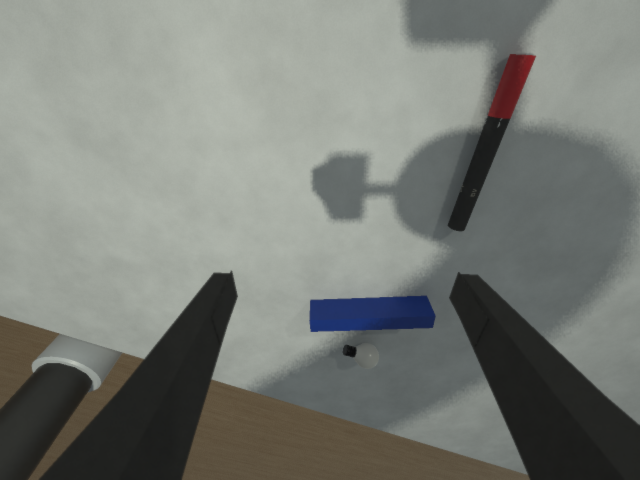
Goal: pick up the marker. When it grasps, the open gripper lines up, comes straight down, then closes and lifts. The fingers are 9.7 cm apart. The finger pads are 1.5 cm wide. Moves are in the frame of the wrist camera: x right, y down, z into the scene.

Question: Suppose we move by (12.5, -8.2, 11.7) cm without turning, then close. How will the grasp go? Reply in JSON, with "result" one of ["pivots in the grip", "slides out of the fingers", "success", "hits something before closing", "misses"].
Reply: {"result": "success"}

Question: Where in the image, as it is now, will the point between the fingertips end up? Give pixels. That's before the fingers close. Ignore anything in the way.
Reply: (477, 168)

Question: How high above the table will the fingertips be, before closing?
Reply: 0.7 cm

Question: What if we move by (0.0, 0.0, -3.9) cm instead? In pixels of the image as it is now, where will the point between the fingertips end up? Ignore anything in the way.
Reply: (354, 304)

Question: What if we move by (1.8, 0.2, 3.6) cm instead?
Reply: (370, 278)
